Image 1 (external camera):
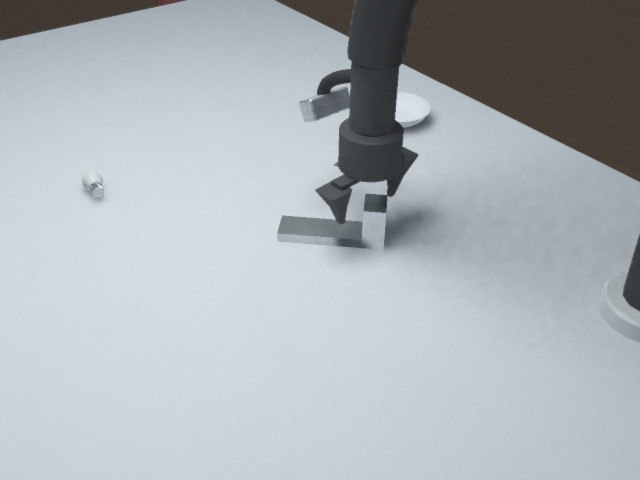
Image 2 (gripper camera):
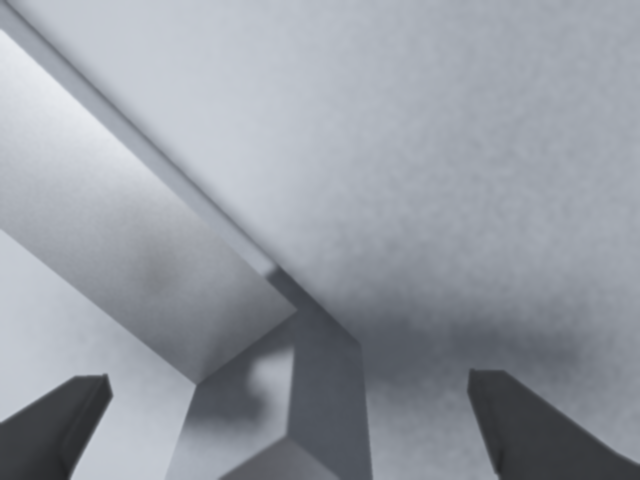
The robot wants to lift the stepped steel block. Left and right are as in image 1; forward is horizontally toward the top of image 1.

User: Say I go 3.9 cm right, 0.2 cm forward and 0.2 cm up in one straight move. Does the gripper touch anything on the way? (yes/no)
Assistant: yes
